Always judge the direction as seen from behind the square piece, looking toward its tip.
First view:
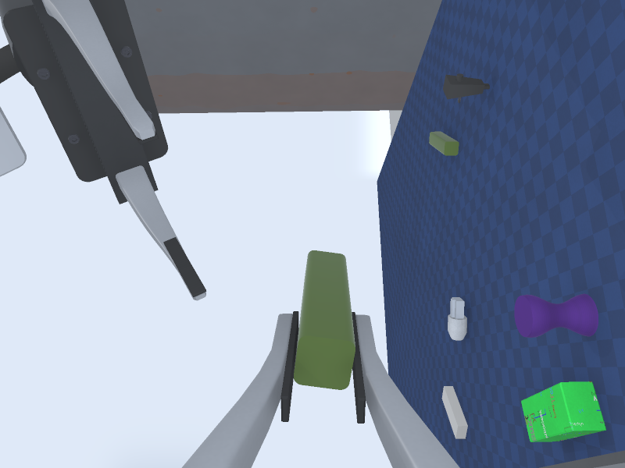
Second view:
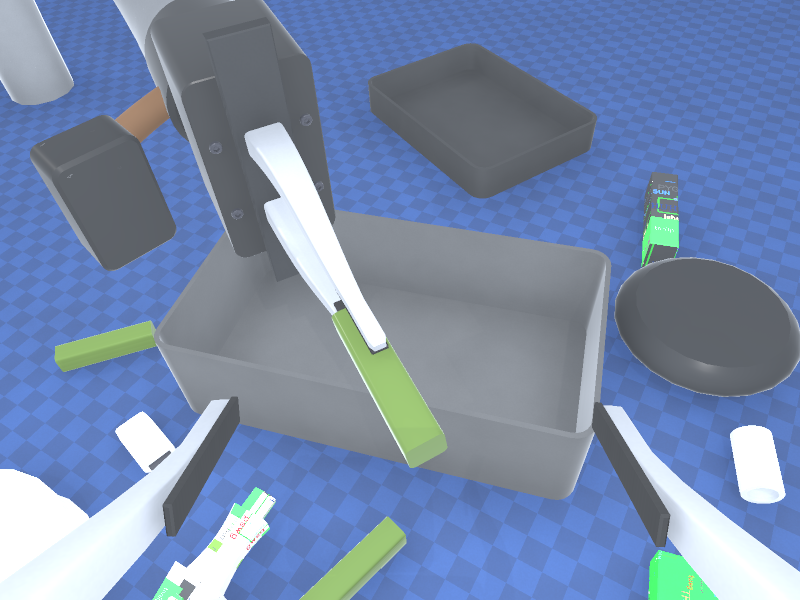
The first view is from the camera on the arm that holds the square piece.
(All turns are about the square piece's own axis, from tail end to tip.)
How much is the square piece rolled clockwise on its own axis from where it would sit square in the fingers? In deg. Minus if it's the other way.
+7
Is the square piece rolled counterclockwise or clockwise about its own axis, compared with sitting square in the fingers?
clockwise
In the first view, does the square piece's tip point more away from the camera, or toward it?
away
